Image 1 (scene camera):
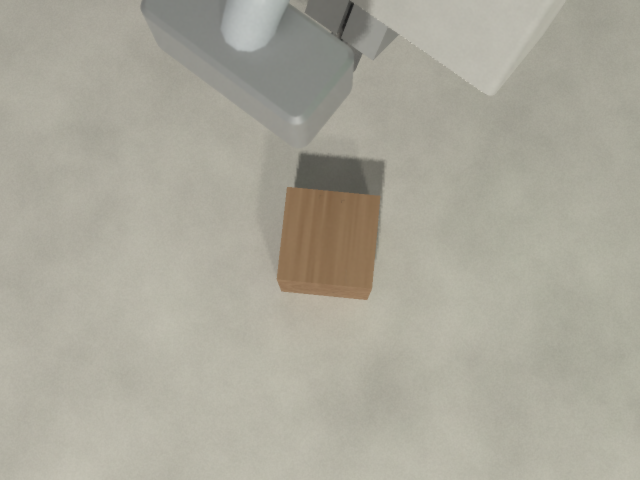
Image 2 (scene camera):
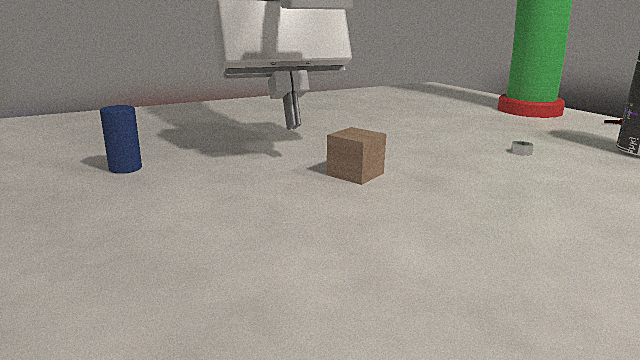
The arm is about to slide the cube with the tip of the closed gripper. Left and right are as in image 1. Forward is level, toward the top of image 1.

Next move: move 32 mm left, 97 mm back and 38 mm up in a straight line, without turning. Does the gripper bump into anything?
No
